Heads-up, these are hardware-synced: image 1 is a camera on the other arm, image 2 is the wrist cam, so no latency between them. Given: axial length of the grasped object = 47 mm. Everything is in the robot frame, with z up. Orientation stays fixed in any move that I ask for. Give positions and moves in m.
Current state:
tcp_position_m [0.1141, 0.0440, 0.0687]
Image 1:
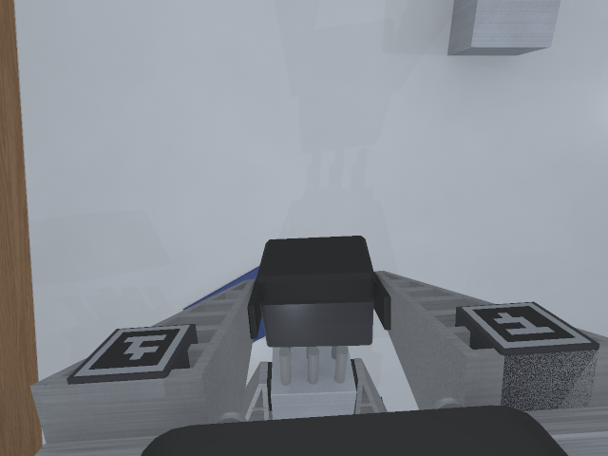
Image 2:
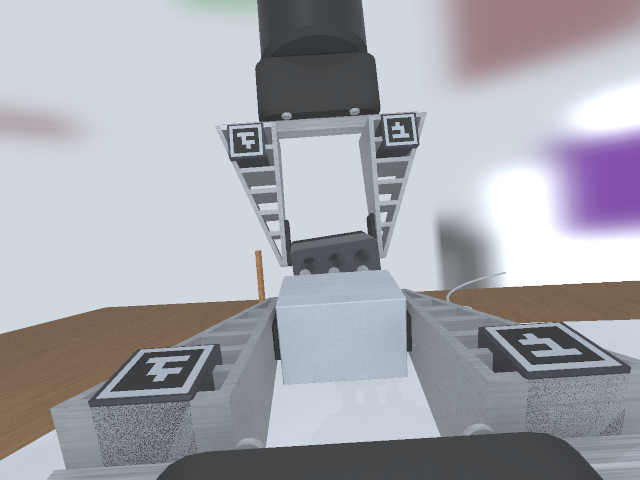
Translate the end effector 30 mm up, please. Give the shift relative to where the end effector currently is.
[0.0000, 0.0000, 0.0300]
